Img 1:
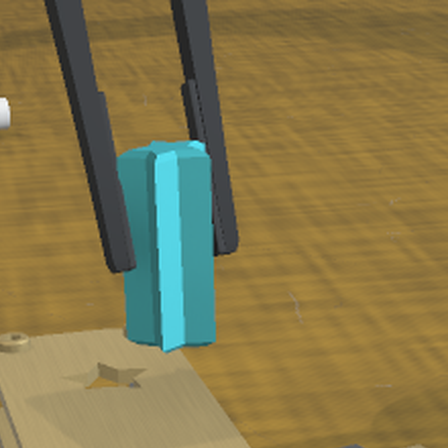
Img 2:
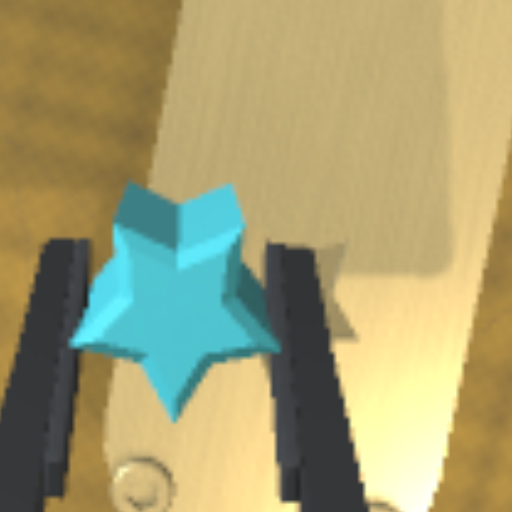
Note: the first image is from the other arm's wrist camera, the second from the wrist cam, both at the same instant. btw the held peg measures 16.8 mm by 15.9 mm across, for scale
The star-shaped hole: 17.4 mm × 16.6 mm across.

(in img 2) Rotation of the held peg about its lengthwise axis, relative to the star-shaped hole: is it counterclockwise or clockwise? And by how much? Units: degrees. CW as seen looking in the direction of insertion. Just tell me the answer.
9° counterclockwise

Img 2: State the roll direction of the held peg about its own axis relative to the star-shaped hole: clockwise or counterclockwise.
counterclockwise

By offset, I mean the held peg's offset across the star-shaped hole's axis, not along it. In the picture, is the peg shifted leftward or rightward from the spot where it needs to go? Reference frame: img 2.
It's shifted leftward.

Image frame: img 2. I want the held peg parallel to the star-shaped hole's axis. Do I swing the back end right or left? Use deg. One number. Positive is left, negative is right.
1

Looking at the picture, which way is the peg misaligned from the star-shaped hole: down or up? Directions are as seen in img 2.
Up

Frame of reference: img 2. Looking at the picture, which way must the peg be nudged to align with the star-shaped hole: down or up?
Down
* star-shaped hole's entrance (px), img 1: (106, 378)
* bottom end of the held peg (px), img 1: (175, 342)
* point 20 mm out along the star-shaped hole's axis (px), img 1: (102, 274)
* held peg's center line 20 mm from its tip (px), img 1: (170, 235)
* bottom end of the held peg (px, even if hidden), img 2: (178, 250)
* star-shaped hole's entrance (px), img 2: (286, 299)
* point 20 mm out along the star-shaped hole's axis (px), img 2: (297, 333)
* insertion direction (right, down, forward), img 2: [0.00, -0.10, 1.00]
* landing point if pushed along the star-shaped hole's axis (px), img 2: (179, 242)
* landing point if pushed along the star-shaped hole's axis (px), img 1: (175, 378)
